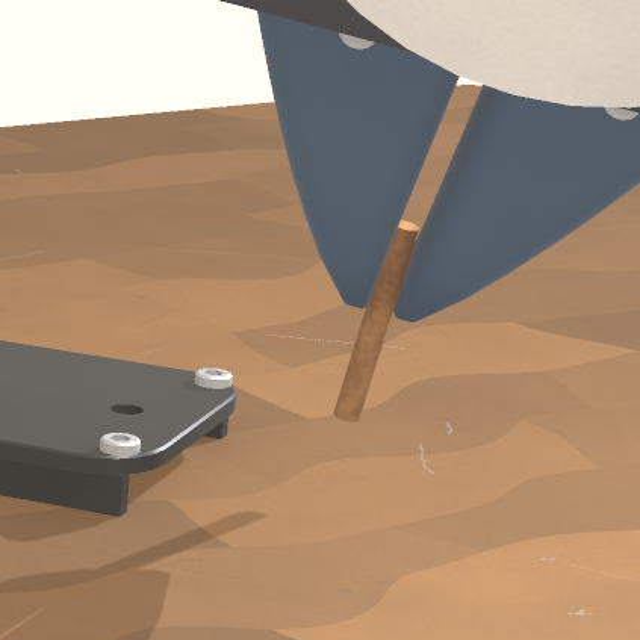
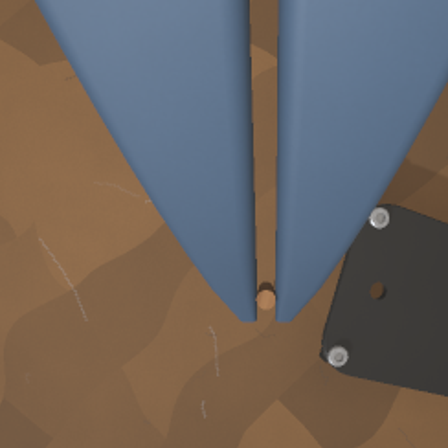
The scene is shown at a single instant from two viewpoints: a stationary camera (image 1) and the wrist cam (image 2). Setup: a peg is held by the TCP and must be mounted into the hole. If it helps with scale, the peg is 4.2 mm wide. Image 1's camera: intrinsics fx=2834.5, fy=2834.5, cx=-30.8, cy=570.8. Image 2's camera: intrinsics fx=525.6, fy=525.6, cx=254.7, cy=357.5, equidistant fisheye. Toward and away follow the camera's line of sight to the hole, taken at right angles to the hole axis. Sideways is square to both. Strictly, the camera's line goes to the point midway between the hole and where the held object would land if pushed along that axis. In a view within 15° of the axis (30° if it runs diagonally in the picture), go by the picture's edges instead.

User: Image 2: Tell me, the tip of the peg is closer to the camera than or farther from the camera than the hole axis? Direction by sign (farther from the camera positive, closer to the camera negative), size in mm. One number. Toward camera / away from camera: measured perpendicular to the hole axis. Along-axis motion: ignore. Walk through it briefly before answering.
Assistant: Image 2: tip at [266, 289], hole at [378, 291]
Image 1: tip at [346, 416], hole at [126, 409]
Let g be the gap along the axis, d the offset away from image 2's camera, and s the offset downward in image 2
s ≈ 15.9 mm
In image 2 it looks -28.4 mm out along the axis: 0.43 g + 0.9 d - 0.11 s = -28.4
In image 1 it looks 1.1 mm out along the axis: 0.96 g + 0.16 d + 0.23 s = 1.1
Solving: g = 2.5 mm, d = -30.8 mm
=> -30.8

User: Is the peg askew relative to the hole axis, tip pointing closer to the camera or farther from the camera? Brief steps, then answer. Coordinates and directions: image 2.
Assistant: Tip at [266, 289]
30 mm back along its center line: [266, 298]
If it were straight, that would be at [292, 312]
The difference has a component of 28.2 px closer to the camera
At about 4.34 px/mm, that's 28.2 / 4.34 = 6.5 mm
Its back end leans asin(6.5 / 30) = 13° that way, so its tip points farther from the camera
=> farther

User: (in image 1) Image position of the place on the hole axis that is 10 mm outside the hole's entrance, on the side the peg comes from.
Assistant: [130, 348]

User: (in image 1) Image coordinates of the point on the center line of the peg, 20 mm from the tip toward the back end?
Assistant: [382, 300]

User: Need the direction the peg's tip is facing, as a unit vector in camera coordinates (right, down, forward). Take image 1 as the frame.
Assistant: [-0.22, 0.87, 0.45]

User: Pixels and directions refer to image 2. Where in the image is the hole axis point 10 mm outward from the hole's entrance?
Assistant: [392, 297]

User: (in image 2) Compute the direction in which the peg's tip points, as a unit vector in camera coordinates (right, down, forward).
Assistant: [0.02, -0.20, 0.98]

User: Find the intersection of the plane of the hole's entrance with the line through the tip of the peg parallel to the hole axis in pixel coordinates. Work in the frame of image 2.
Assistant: [264, 287]

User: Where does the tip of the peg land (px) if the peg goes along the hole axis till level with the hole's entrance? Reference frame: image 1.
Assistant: [344, 431]

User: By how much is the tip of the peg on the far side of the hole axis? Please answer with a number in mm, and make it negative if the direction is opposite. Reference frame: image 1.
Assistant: -3.2
